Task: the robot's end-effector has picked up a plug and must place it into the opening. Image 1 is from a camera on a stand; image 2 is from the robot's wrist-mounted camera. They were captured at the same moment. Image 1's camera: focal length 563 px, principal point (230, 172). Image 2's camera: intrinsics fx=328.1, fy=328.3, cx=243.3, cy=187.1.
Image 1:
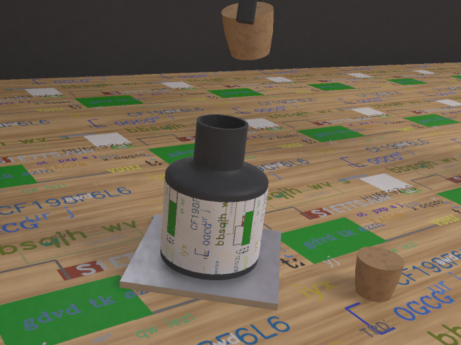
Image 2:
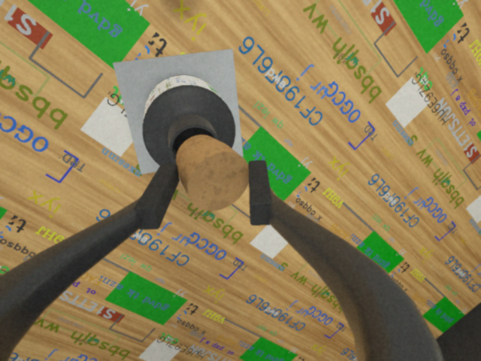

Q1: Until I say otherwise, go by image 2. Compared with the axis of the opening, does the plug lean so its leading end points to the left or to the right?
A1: left
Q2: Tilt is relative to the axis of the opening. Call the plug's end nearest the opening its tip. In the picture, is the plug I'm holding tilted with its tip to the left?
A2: Yes
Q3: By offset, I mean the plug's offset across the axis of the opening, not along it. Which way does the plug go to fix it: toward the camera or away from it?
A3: Away from the camera, 10.8 mm.
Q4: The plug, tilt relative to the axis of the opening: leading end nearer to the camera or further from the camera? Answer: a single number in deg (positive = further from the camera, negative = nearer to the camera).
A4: -11
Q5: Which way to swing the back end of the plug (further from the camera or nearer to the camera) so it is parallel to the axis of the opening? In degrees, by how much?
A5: 11° nearer
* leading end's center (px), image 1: (250, 52)
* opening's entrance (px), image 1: (222, 121)
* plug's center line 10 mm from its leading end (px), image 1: (249, 34)
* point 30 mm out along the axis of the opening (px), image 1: (228, 67)
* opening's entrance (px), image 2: (195, 149)
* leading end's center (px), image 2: (198, 156)
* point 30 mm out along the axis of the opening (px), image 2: (202, 170)
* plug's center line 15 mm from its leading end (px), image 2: (212, 173)
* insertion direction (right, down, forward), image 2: [-0.23, -0.43, 0.87]
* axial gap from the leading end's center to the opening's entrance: 38.9 mm
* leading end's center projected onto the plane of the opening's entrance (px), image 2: (190, 131)
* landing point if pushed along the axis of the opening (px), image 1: (242, 123)
